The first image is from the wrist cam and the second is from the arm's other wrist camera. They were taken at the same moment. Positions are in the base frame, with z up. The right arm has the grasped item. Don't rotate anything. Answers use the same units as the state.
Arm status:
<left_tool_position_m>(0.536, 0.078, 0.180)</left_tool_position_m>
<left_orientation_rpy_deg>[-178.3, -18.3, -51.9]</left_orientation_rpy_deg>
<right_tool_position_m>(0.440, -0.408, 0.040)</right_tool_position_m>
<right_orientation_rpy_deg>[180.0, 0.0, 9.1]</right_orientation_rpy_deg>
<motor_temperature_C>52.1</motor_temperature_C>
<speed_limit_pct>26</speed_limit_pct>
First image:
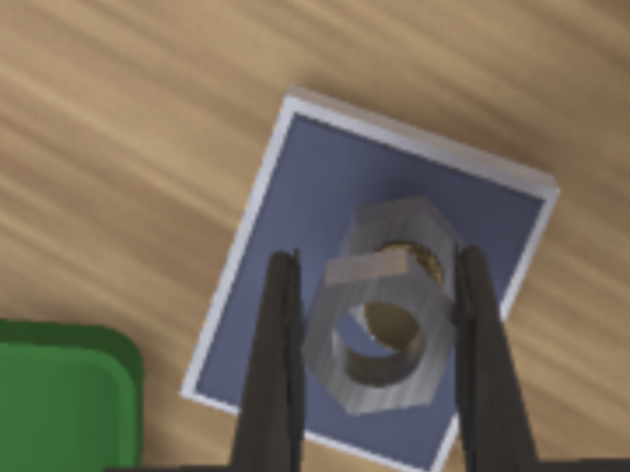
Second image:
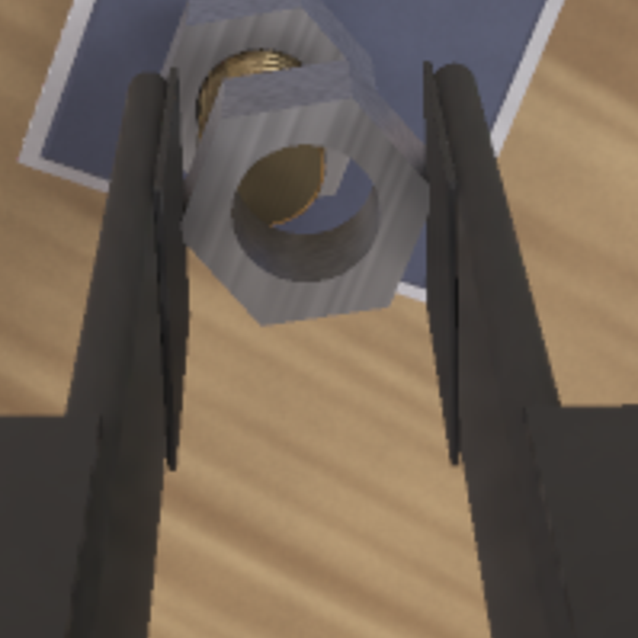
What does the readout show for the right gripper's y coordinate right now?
-0.408
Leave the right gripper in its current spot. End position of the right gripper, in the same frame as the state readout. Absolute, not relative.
(0.440, -0.408, 0.040)
